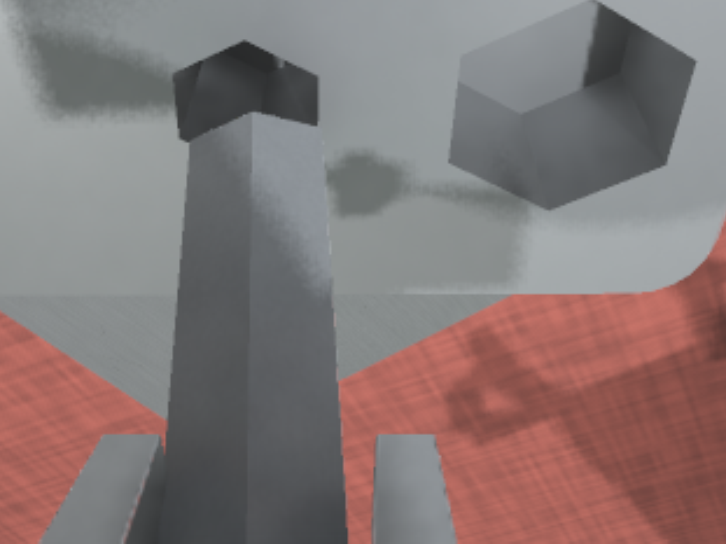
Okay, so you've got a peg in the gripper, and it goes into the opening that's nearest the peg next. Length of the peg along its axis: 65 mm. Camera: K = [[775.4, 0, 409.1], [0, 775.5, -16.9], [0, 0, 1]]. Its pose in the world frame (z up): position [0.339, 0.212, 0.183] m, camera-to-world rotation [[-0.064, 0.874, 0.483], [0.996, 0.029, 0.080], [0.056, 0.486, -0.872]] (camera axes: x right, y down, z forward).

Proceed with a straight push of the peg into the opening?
No. Swing the peg's rear end 8° left and 13° toward the camera, pivoting on its tip. Twist it 3° clockwise, as seen from its rear end. Move the peg 2.5 mm left and 2.0 mm toward the camera. Then push it straight in.

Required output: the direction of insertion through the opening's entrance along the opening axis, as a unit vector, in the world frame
[0.00, 0.00, -1.00]

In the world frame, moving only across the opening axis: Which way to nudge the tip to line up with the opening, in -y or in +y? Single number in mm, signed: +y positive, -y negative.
-2.1

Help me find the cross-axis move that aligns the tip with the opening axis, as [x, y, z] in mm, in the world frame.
[-2.4, -2.1, 0.0]

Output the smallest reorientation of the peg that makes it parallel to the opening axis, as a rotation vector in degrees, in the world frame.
[6, -15, 0]
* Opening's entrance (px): [247, 108]
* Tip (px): [260, 148]
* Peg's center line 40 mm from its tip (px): [258, 528]
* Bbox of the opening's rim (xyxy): [173, 44, 318, 166]
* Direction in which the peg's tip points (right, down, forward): [-0.13, -0.69, 0.71]
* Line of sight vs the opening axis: 39°
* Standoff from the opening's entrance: 5.0 mm
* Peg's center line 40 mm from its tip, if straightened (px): [204, 483]
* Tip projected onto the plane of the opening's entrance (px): [264, 123]
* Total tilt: 16°
